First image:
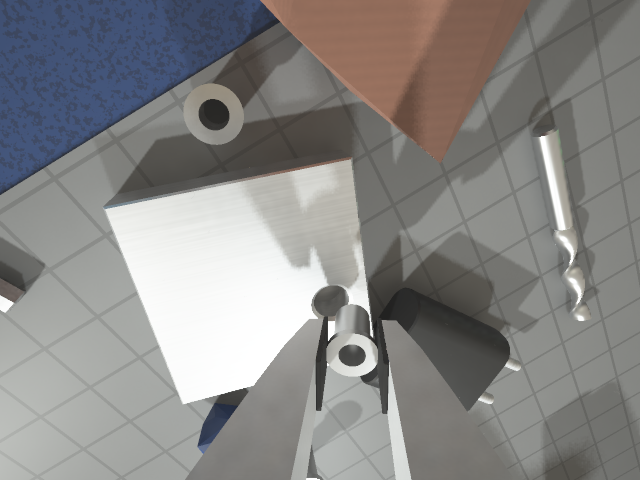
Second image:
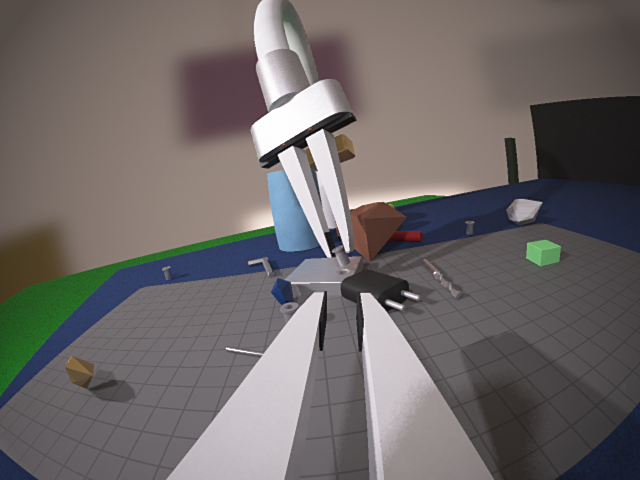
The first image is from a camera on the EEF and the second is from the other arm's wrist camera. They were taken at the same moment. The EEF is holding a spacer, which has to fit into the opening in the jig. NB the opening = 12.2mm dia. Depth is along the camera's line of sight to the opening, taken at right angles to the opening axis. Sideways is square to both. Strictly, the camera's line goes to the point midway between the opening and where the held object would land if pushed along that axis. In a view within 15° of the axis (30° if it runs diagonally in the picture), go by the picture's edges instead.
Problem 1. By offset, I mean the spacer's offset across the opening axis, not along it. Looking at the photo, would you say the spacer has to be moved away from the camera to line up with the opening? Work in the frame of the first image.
No
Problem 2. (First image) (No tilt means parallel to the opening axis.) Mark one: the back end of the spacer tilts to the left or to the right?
left
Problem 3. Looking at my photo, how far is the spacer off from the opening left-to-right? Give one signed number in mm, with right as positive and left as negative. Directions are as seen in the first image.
+4 mm
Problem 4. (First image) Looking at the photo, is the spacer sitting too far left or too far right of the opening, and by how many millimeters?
Too far right, 4 mm
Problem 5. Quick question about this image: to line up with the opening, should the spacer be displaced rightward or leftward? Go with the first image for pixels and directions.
It should be displaced leftward.
